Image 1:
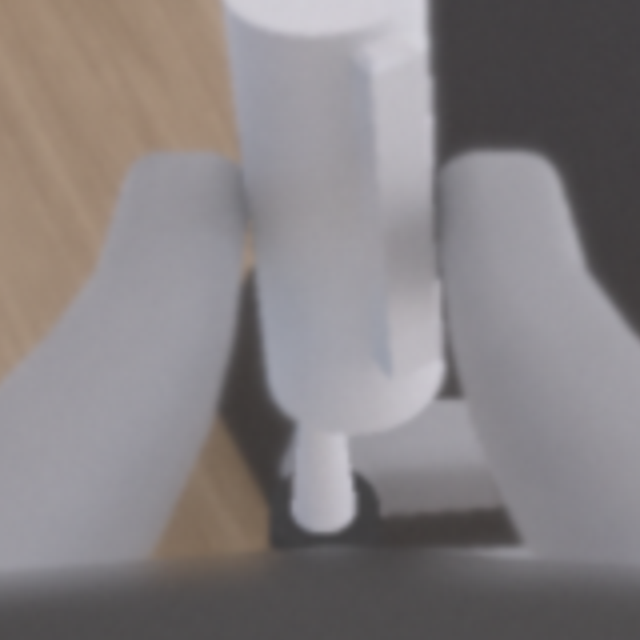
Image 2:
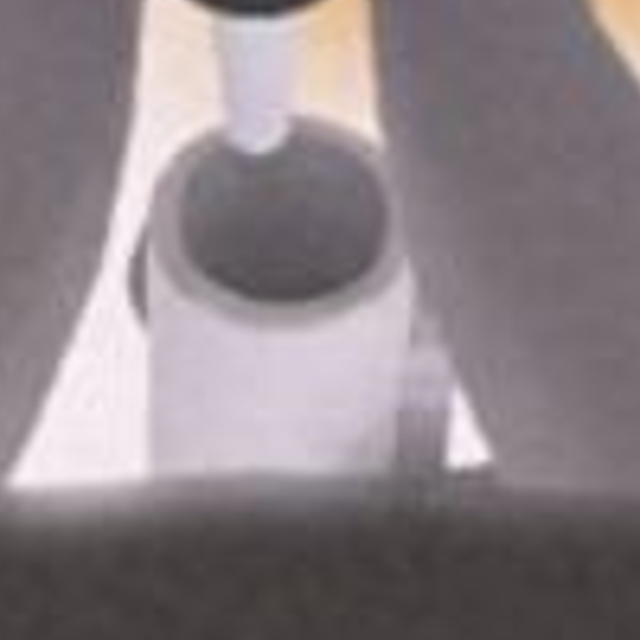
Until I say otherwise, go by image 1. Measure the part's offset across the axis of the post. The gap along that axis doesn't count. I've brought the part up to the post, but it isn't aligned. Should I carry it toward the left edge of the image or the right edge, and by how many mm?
The left edge, 2.5 mm
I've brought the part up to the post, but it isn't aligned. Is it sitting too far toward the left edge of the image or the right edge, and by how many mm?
The right edge, 2.5 mm
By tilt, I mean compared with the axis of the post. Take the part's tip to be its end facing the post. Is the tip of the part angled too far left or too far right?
Too far right
